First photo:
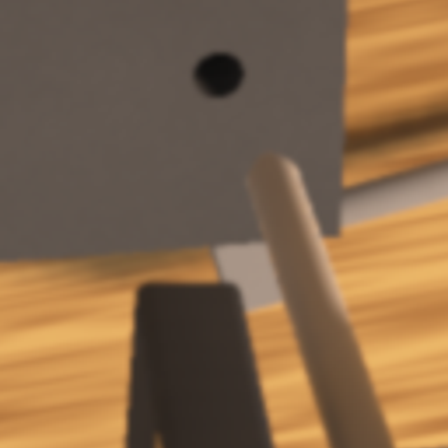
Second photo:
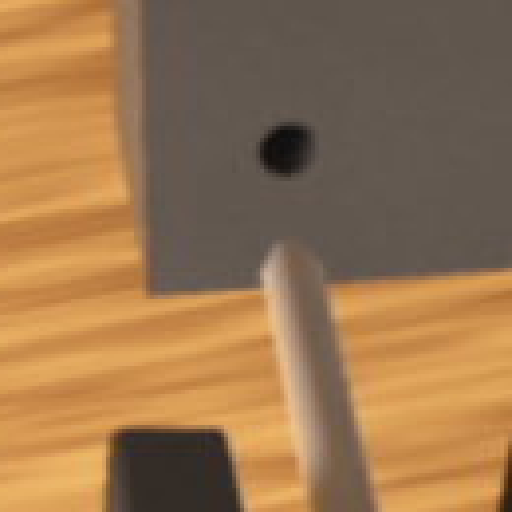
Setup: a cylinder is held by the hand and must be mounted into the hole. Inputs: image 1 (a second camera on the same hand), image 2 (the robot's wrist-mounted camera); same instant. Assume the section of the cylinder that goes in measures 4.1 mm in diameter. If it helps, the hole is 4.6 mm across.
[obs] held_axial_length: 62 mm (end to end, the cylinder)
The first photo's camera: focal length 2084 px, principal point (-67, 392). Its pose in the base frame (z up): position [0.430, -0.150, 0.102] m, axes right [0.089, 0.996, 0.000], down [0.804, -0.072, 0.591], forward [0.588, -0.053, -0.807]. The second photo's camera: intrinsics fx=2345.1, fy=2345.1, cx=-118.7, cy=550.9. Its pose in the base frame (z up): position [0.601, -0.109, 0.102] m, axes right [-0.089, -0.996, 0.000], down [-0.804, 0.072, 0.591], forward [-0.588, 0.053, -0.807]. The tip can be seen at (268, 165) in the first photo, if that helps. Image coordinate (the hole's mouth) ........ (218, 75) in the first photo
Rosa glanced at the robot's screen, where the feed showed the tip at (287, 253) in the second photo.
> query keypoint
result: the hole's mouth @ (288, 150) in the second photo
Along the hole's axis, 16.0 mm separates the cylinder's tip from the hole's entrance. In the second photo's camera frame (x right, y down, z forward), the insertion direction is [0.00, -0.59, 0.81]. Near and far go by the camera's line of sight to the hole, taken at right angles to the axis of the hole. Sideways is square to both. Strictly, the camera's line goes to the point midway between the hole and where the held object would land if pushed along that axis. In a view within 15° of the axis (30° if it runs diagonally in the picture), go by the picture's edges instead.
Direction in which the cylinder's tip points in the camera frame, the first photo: [-0.02, -0.54, 0.84]
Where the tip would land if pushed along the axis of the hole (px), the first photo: (244, 73)
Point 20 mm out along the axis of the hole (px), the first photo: (246, 192)
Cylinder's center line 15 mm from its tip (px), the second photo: (314, 375)
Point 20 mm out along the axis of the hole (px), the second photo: (327, 279)
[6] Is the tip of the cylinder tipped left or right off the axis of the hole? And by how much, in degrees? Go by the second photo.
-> 2 degrees right
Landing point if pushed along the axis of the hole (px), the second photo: (258, 152)
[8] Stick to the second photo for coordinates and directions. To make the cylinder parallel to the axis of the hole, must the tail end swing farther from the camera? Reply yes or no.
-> No
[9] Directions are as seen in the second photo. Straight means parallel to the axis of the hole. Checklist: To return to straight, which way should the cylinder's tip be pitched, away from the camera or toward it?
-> The tip should be pitched 3° away from the camera.
